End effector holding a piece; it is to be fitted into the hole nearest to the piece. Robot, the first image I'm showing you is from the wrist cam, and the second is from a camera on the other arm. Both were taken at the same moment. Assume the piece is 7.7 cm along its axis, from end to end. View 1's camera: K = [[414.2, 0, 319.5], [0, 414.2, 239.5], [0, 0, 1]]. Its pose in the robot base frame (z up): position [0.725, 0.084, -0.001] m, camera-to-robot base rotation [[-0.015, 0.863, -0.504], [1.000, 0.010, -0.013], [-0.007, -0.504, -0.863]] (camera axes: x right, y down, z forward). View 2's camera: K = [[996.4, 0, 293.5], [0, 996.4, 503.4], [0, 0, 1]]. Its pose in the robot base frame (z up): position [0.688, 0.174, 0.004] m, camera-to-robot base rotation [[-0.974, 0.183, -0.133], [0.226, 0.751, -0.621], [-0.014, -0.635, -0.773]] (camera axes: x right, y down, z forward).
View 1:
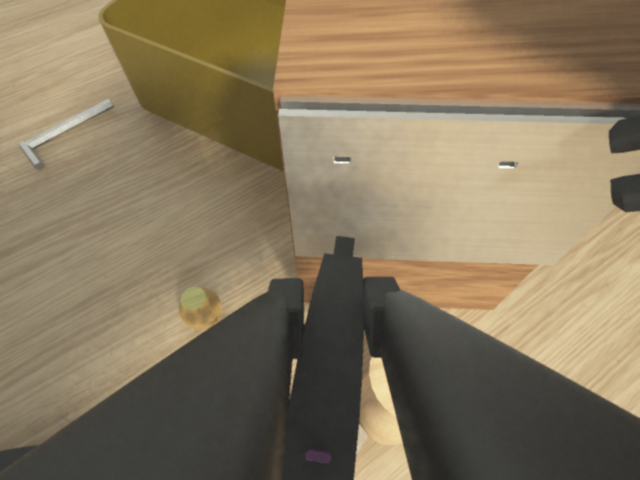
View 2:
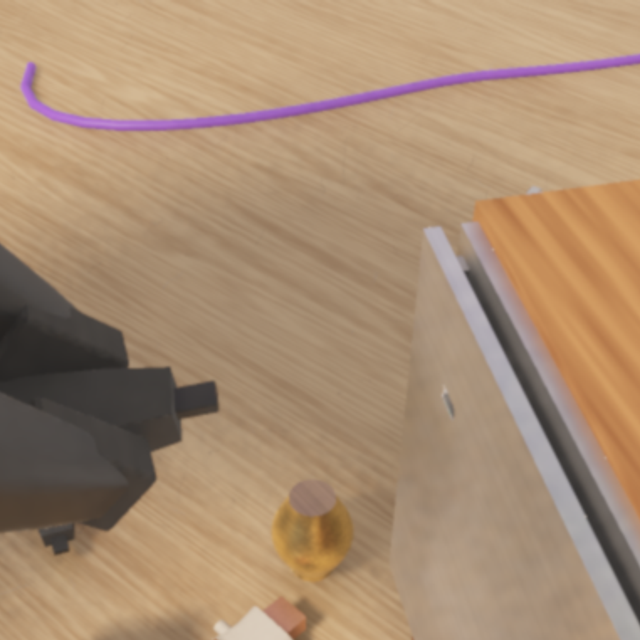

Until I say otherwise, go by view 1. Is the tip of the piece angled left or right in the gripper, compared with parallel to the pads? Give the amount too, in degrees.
9° right
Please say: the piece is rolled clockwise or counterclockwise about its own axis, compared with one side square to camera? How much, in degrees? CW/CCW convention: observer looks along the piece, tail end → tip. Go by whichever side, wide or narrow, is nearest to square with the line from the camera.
1° counterclockwise
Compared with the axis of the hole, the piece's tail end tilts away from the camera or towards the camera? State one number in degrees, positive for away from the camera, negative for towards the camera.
+8
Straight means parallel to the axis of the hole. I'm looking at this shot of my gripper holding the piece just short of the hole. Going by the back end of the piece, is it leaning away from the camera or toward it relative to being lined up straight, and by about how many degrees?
Away from the camera, 8°
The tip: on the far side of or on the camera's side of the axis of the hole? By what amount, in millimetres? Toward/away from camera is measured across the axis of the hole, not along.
8.1 mm to the camera's side
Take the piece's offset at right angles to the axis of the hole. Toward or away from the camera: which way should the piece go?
Away from the camera
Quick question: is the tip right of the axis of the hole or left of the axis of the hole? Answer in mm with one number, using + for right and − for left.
+1.1
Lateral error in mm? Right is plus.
1.1 mm
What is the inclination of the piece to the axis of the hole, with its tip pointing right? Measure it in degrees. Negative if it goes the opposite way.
+6
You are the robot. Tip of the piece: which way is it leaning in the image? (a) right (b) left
a
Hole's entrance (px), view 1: [342, 159]
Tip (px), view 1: [345, 238]
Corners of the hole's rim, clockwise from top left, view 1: [333, 157], [351, 157], [350, 162], [333, 162]
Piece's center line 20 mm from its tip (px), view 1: [334, 328]
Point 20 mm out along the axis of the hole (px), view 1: [340, 221]
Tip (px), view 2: [217, 395]
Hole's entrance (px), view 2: [448, 402]
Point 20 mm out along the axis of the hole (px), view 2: [296, 426]
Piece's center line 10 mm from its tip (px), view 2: [135, 411]
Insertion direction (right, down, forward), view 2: [0.98, -0.16, 0.12]
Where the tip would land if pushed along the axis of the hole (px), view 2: [457, 359]
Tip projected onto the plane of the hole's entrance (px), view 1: [346, 138]
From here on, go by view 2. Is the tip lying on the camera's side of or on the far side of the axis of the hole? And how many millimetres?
6.4 mm to the camera's side
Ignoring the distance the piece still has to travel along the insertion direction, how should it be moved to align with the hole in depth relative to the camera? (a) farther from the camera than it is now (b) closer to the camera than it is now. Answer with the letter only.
a
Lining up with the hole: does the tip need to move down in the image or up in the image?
Down
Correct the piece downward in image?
Yes
